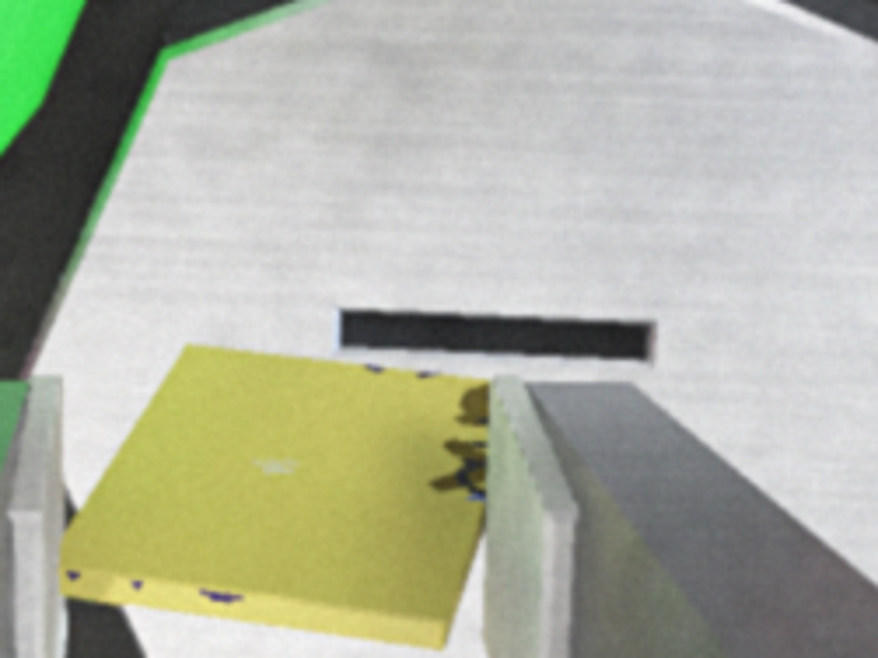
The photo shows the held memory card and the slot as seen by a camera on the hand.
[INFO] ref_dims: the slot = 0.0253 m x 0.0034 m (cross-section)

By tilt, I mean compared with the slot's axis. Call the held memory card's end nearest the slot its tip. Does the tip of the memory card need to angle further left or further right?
Further left

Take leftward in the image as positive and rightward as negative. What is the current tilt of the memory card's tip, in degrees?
-9°

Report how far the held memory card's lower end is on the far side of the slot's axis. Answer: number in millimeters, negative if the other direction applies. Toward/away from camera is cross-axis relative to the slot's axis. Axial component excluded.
-10.9

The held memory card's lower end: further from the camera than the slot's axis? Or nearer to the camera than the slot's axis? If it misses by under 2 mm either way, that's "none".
nearer
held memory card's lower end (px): (353, 375)
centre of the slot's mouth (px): (493, 338)
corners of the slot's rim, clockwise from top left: (339, 313), (651, 326), (648, 364), (338, 350)
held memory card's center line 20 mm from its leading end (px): (287, 510)
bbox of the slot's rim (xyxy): [338, 313, 651, 364]
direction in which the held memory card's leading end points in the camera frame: [0.27, -0.38, 0.89]
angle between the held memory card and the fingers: 18°
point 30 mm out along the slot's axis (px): (497, 516)

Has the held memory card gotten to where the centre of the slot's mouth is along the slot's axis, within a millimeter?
no
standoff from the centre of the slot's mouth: 30.4 mm
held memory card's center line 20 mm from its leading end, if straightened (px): (339, 514)
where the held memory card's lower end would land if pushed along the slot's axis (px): (369, 211)
